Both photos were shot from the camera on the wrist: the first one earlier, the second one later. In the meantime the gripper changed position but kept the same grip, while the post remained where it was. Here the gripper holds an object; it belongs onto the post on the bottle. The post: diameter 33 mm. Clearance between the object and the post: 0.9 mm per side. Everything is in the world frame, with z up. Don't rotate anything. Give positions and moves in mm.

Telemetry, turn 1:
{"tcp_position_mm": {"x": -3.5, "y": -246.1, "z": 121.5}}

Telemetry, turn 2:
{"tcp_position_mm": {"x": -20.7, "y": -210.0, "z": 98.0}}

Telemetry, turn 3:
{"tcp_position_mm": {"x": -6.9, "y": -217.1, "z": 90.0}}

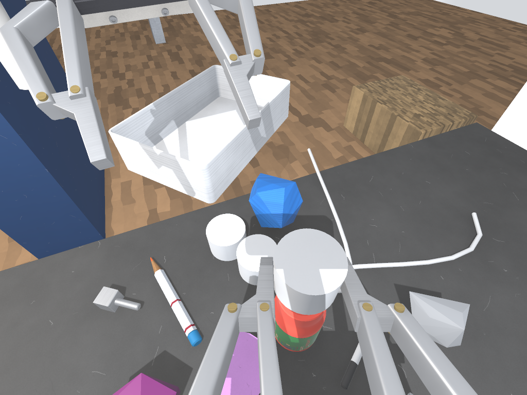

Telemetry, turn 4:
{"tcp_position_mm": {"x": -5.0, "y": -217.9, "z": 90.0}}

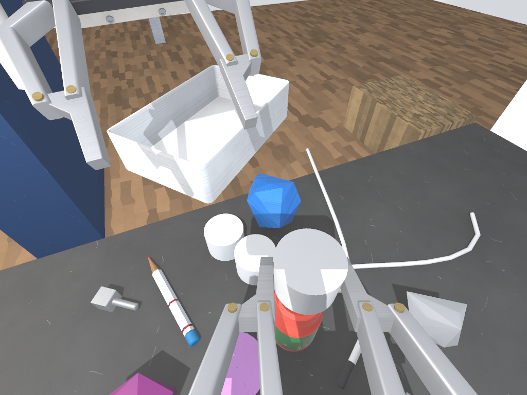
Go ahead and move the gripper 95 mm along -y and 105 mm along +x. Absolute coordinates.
{"x": 100.0, "y": -312.9, "z": 90.0}
